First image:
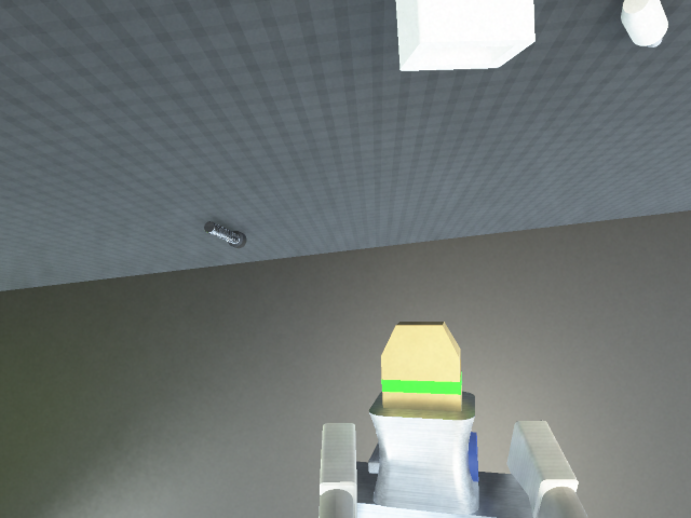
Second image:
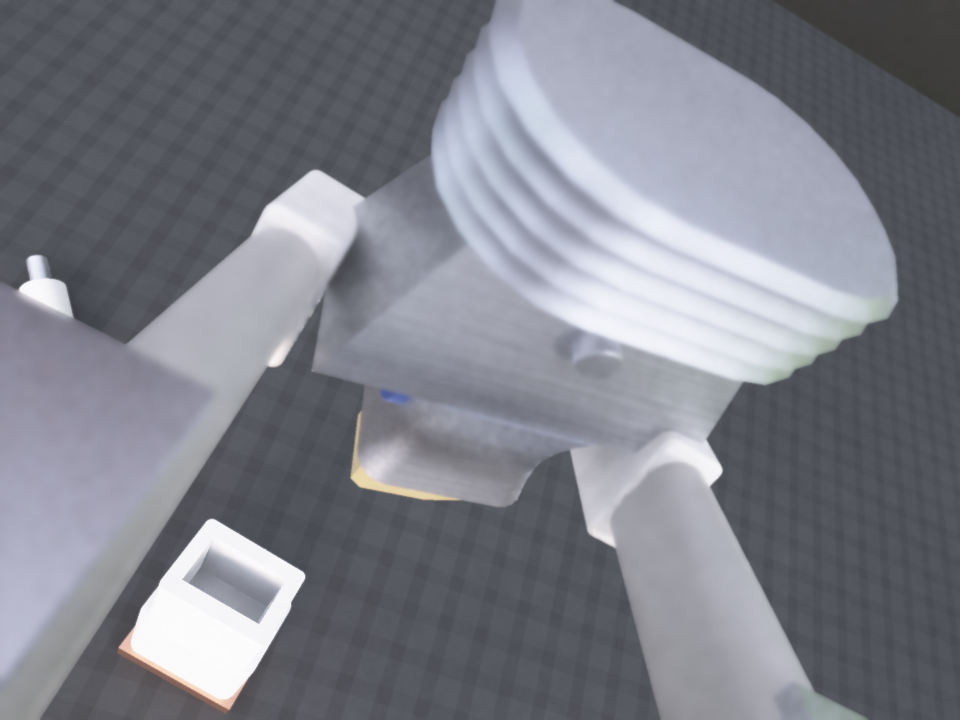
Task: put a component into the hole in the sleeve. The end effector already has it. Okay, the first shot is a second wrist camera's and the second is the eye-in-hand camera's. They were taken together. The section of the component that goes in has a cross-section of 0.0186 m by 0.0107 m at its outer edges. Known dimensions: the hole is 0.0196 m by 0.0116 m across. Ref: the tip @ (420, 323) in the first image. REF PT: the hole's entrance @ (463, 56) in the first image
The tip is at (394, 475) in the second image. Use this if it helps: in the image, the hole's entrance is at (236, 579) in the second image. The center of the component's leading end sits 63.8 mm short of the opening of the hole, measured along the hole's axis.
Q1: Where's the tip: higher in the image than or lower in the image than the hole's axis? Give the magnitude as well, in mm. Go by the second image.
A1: lower, 2.3 mm
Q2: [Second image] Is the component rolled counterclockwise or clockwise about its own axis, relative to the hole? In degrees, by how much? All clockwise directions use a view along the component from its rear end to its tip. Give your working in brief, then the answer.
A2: Across its tip, its midline runs from (361, 468) to (425, 481)
Matched to the hole, that would run from (365, 456) to (422, 493)
So it's rolled about 23° counterclockwise
So: counterclockwise, 23°
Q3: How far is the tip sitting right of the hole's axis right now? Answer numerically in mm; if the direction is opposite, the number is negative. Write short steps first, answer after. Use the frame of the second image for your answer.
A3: Tip at (394, 475), hole at (236, 579)
Gap along the axis ≈ 63.8 mm
Pushed straight in, it lands at (294, 600)
Its miss has a component of 60.9 px right
Scale that way ≈ 4.43 px/mm
Offset = 60.9 / 4.43 = 13.7 mm
So: 13.7
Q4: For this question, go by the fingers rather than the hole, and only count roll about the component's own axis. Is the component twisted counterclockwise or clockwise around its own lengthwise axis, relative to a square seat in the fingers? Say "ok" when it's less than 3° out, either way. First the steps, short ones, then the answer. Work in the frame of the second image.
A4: Across its tip, its midline runs from (361, 468) to (425, 481)
Square in the fingers, that would run from (363, 460) to (423, 489)
So it's rolled about 15° counterclockwise
So: counterclockwise
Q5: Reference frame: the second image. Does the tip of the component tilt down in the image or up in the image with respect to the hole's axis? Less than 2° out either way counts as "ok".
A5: up
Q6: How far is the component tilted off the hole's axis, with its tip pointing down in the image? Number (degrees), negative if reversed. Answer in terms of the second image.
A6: -5
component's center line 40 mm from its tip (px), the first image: (426, 482)
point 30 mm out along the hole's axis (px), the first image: (469, 183)
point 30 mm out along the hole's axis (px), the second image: (266, 526)
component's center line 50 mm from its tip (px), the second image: (560, 305)
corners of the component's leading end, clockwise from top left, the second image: (363, 450), (426, 464), (424, 499), (359, 486)
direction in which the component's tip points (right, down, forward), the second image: [-0.46, 0.50, 0.73]
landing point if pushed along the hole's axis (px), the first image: (404, 61)
